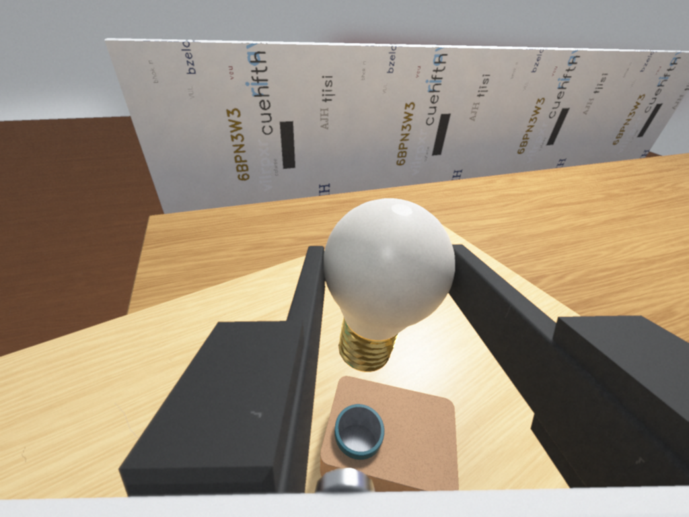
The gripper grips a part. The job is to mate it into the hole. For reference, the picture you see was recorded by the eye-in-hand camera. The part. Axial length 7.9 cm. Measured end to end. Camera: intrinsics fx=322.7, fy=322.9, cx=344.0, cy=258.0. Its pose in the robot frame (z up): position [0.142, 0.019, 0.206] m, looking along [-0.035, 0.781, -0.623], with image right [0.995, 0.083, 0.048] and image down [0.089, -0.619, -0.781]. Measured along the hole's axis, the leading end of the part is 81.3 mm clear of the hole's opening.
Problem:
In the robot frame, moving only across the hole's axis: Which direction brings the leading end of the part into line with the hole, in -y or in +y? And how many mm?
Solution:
-y, 0.6 mm
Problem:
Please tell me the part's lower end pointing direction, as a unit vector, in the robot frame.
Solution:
[-0.07, 0.03, -1.00]
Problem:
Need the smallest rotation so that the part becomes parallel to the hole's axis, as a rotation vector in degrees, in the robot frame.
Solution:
[-2, -4, 0]
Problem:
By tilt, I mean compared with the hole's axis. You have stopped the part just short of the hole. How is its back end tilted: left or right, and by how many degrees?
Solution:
Right, 4.1°
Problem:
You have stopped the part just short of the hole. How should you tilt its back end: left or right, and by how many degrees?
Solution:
Left, 4.1°
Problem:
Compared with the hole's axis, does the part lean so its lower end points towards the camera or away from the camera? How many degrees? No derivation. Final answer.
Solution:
away, 1.2°
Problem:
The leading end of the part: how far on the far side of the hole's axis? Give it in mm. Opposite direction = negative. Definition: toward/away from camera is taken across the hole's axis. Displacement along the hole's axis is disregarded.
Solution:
0.2
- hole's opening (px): [359, 427]
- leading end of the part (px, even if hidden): [364, 349]
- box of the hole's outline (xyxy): [338, 406, 381, 451]
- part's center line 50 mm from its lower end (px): [384, 274]
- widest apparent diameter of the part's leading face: 49 px
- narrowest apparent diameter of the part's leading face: 41 px
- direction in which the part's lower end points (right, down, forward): [-0.11, 0.76, 0.65]
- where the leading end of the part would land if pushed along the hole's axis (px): [353, 426]
